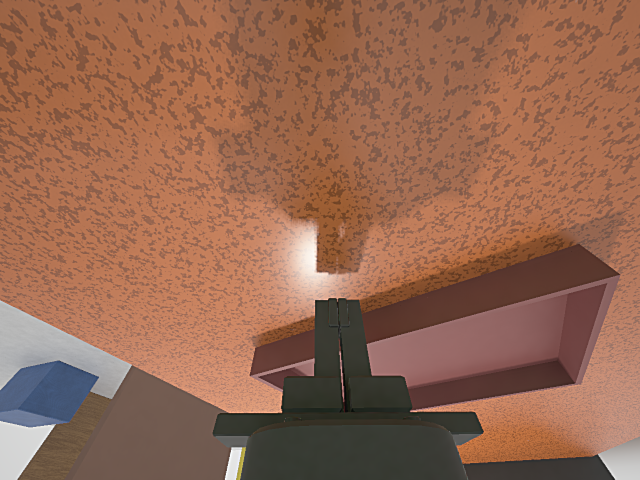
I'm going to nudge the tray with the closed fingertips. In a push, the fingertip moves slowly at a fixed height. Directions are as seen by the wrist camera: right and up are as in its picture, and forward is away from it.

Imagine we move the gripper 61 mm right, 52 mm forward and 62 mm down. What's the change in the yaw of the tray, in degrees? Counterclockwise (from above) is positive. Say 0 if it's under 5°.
0
